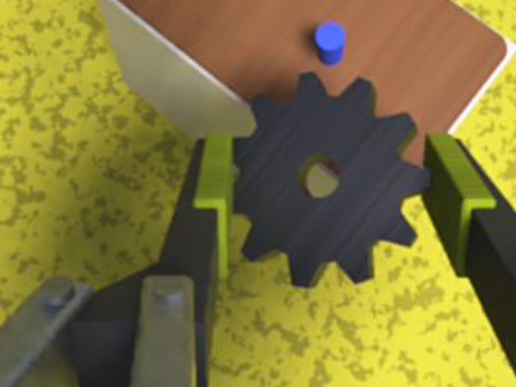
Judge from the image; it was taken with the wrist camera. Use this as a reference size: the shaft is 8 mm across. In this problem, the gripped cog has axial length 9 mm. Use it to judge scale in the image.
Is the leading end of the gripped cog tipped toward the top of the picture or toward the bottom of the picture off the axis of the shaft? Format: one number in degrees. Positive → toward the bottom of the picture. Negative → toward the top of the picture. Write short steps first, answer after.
Leading end at (326, 181)
10 mm back along its center line: (317, 175)
If it were straight, that would be at (326, 179)
The difference has a component of 3.8 px toward the top of the picture
At about 4.85 px/mm, that's 3.8 / 4.85 = 0.8 mm
Its rear end leans asin(0.8 / 10) = 5° that way, so its leading end points toward the bottom of the picture
Answer: 5
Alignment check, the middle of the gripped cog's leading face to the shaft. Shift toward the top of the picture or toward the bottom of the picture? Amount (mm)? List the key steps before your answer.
Leading end at (326, 181), shaft at (330, 36)
Gap along the axis ≈ 34.4 mm
Pushed straight on, it lands at (325, 186)
Its miss has a component of 149.8 px toward the bottom of the picture
Scale that way ≈ 3.59 px/mm
Offset = 149.8 / 3.59 = 41.7 mm
Answer: Up, 41.7 mm
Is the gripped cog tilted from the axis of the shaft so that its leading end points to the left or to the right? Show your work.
Leading end at (326, 181)
10 mm back along its center line: (317, 175)
If it were straight, that would be at (326, 179)
The difference has a component of 8.6 px to the left
At about 4.83 px/mm, that's 8.6 / 4.83 = 1.8 mm
Its rear end leans asin(1.8 / 10) = 10° that way, so its leading end points to the right
Answer: Right
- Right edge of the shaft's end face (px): (344, 36)
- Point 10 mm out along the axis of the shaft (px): (330, 27)
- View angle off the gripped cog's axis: 12°
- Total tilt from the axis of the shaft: 11°
